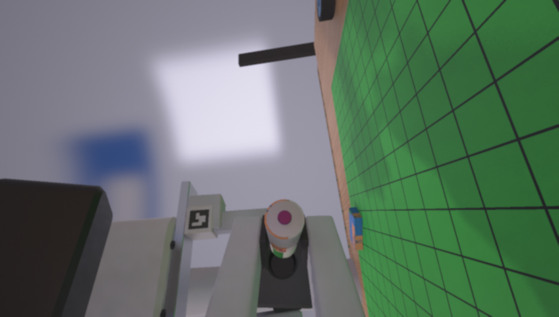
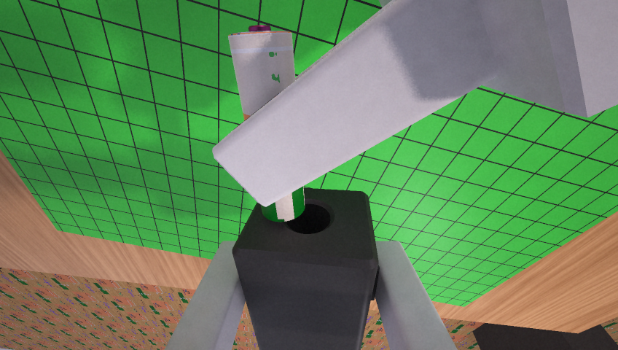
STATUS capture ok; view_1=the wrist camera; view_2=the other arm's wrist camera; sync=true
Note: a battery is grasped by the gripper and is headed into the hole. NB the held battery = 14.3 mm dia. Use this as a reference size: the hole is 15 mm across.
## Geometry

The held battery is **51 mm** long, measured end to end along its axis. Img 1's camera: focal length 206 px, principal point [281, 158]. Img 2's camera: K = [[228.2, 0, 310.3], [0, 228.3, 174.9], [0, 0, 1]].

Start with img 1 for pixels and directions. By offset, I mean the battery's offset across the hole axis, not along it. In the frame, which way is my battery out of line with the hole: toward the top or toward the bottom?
top
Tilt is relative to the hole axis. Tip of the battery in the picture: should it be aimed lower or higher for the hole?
higher
